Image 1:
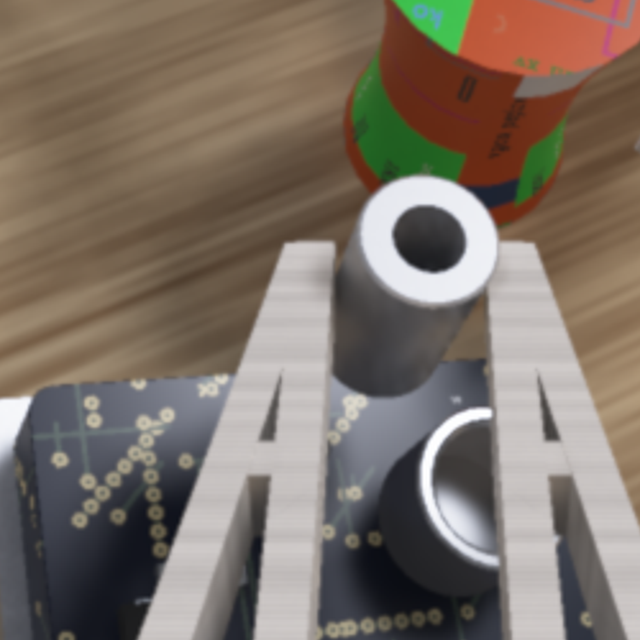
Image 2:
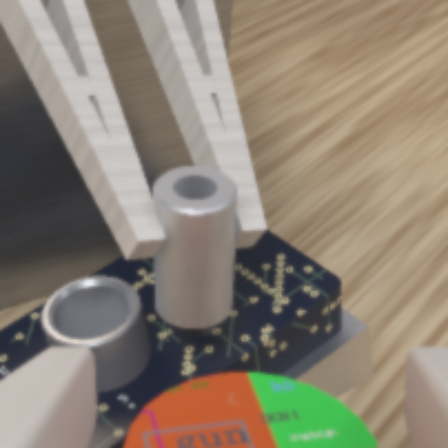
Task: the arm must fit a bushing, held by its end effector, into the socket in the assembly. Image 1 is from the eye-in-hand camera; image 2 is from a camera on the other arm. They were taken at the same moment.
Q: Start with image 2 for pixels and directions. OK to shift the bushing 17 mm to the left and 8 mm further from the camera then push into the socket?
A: No. Tilt the bushing's rear end 8° to the left and 3° nearer to the camera, pivoting on its tip. Then make that move, and guide it straight in.
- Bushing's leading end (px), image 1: x=379, y=338
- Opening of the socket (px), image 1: x=497, y=486
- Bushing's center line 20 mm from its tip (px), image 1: x=423, y=250
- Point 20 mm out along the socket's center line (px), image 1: x=589, y=421
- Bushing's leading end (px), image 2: x=193, y=303
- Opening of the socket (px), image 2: x=90, y=308
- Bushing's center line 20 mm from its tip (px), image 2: x=195, y=200
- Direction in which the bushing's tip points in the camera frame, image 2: [-0.04, 0.76, 0.65]
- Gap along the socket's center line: 4 mm
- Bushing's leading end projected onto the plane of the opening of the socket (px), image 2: x=196, y=319
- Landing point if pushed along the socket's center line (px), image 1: x=367, y=351
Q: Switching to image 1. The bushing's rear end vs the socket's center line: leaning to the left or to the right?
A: Left
